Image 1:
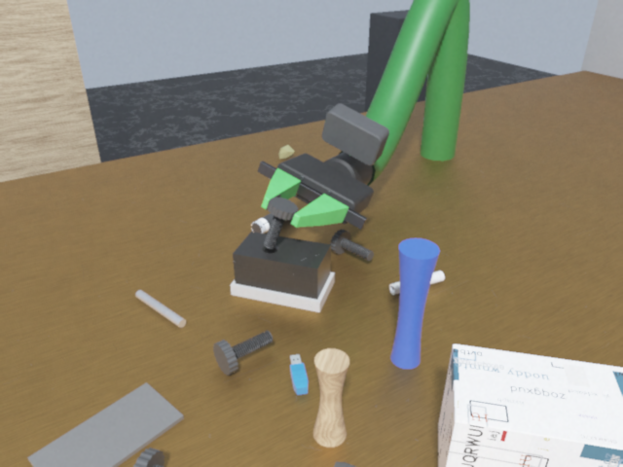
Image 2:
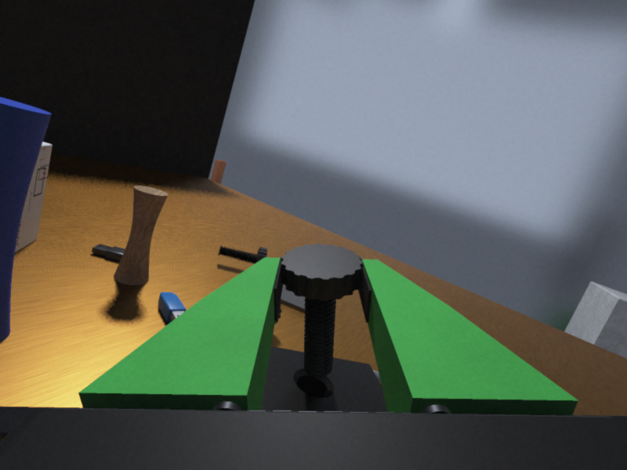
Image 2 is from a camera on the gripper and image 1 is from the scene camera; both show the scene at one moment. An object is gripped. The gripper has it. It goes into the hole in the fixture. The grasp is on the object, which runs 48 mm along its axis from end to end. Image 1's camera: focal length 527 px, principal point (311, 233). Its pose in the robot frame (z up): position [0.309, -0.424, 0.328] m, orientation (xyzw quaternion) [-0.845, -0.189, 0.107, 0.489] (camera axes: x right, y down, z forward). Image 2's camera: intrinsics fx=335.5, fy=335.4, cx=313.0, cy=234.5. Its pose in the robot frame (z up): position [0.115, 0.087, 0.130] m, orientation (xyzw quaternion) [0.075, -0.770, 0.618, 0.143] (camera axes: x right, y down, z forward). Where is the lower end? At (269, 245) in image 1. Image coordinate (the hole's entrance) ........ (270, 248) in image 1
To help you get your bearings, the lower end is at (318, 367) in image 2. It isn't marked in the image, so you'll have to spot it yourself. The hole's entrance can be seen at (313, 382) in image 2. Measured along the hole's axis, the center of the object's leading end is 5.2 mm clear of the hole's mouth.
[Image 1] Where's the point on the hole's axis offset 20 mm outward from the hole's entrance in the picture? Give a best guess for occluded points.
(270, 231)

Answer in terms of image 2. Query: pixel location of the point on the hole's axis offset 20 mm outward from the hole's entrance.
(330, 339)

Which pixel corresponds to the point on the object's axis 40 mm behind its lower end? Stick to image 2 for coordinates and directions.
(321, 280)

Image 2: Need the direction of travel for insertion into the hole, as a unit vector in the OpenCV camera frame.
[-0.31, 0.93, 0.20]

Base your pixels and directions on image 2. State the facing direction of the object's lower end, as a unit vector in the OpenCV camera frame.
[-0.02, 0.93, 0.36]

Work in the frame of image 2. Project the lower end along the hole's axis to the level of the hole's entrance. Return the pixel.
(314, 378)

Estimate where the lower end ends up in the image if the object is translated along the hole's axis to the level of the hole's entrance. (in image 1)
(269, 250)

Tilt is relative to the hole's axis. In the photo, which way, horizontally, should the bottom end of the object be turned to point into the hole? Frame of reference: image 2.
Left

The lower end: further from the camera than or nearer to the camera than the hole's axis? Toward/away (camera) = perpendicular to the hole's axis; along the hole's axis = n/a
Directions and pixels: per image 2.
Further

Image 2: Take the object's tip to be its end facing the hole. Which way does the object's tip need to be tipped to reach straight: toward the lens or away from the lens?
Toward the lens, by 13°.

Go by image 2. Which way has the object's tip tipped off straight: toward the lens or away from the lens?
Away from the lens, by 13°.
